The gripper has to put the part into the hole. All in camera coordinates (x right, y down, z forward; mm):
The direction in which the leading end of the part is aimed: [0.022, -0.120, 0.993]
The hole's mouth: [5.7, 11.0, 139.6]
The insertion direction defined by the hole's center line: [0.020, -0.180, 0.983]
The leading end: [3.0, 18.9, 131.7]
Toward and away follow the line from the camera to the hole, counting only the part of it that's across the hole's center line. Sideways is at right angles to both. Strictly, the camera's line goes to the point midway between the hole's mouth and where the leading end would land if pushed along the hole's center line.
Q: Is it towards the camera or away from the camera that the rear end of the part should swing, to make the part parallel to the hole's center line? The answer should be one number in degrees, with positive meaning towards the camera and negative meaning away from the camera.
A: -4
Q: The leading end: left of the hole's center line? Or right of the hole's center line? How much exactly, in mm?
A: left, 2.8 mm
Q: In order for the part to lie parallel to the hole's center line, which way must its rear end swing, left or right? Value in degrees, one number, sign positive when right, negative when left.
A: 0
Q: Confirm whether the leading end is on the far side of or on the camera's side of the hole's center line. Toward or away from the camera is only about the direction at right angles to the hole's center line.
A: far side
